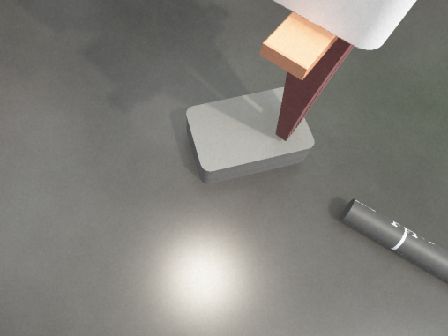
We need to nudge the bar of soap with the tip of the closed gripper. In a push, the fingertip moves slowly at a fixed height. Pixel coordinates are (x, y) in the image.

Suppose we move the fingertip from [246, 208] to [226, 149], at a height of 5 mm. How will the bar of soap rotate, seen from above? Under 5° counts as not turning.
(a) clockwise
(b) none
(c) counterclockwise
a
